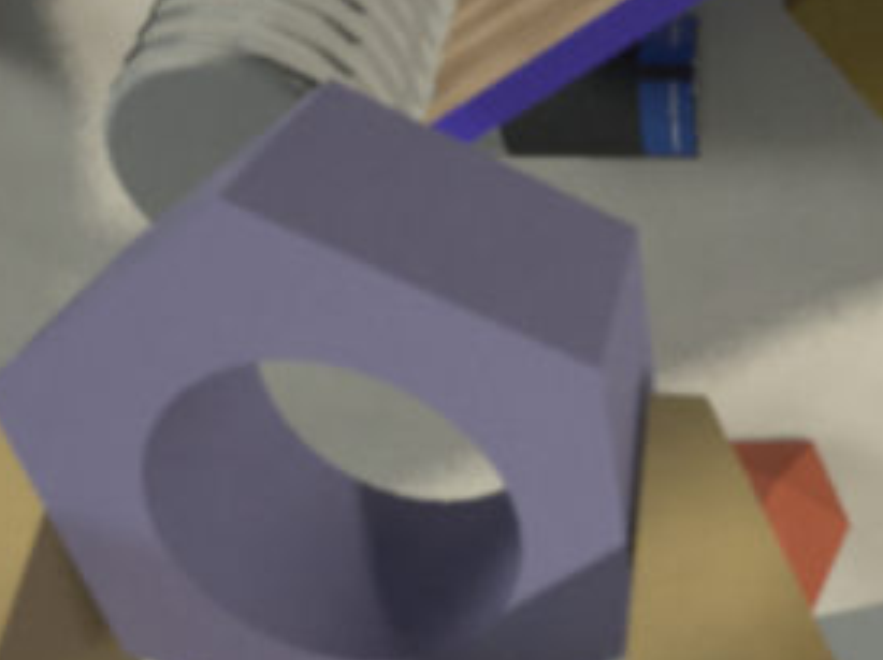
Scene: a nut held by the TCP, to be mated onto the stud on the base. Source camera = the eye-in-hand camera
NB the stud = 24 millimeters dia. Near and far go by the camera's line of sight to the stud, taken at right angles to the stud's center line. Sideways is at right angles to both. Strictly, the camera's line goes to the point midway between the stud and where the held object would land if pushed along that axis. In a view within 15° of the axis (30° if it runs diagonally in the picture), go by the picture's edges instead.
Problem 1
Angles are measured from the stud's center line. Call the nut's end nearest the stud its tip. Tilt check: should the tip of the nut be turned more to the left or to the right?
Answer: left
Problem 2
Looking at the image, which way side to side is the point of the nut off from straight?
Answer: Right
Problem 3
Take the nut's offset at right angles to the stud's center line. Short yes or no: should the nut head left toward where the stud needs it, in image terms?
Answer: Yes
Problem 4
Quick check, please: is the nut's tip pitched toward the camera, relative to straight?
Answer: No
